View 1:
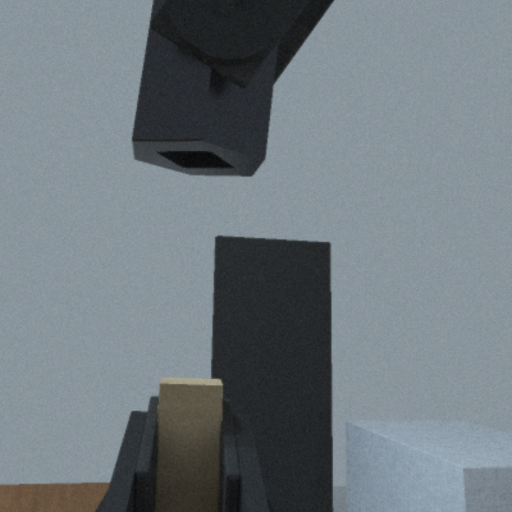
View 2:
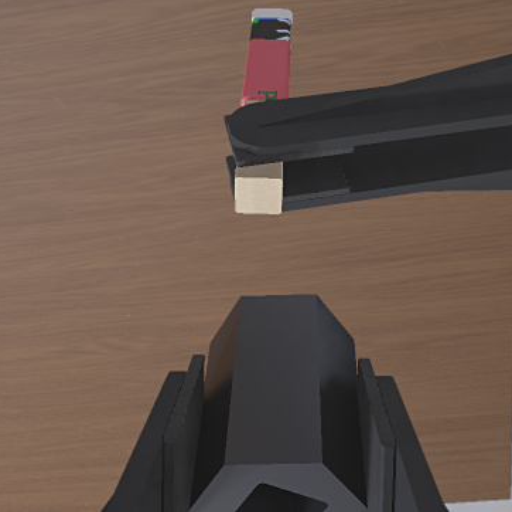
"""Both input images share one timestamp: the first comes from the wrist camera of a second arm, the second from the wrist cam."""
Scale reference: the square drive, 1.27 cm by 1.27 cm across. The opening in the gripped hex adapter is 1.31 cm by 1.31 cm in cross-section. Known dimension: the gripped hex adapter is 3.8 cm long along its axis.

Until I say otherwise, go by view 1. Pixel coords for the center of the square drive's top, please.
(191, 381)
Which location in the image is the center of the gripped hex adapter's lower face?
(196, 160)
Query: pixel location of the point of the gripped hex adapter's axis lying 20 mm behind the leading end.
(207, 72)
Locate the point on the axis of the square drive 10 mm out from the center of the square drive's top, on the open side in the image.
(193, 332)
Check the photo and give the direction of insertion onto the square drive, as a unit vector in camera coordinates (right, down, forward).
[-0.03, 0.98, -0.20]
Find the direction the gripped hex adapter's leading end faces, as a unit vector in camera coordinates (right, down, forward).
[-0.13, 0.97, -0.19]
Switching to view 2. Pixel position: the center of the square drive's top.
(258, 196)
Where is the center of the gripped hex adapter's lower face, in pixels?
(281, 340)
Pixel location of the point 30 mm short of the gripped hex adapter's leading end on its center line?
(278, 470)
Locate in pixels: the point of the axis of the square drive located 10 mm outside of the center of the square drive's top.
(256, 221)
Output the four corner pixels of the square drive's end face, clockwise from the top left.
(234, 177), (282, 178), (281, 214), (235, 212)
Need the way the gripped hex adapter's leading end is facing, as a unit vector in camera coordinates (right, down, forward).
[0.01, -0.51, 0.86]
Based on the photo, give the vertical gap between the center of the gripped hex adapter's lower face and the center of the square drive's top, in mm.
45.7 mm
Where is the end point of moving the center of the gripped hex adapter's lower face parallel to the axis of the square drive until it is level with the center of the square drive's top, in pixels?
(286, 198)
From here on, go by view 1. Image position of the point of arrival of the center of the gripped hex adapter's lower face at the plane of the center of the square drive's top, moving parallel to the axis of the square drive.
(187, 384)
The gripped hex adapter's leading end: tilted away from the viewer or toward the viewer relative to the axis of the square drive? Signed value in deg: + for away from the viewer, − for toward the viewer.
0
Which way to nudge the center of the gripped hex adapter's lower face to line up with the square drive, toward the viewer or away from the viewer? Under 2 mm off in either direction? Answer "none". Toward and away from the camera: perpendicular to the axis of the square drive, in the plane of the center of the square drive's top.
Away
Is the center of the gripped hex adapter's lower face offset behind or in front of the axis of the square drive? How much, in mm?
In front, 7.6 mm
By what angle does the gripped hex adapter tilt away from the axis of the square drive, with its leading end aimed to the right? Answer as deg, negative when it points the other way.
-5
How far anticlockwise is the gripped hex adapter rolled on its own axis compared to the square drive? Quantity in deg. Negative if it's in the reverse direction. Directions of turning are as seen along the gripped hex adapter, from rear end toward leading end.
-26
